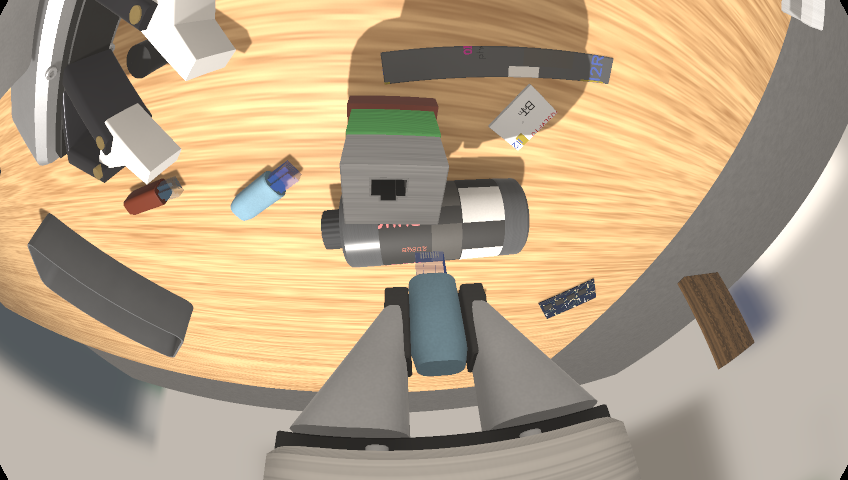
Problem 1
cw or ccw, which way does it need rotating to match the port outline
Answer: cw

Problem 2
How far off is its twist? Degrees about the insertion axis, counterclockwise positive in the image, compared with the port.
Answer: +6

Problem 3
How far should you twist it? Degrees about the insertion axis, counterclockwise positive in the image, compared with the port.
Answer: -6

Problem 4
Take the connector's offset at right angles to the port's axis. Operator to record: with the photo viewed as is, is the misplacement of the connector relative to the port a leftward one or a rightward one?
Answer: Rightward

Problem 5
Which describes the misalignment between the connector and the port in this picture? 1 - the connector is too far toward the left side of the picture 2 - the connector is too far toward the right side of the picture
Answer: 2

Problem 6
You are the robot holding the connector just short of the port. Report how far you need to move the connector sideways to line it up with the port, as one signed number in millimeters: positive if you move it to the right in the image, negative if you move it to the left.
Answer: -12.5 mm

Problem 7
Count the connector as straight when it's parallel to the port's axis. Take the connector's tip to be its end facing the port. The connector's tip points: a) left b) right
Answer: b

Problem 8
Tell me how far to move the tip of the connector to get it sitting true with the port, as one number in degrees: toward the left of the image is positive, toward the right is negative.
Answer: 2°

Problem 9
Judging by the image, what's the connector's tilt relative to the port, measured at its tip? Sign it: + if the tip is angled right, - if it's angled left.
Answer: 2°

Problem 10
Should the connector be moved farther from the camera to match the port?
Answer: No

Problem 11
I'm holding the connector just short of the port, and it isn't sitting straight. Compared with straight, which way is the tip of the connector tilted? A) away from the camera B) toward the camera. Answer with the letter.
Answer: A
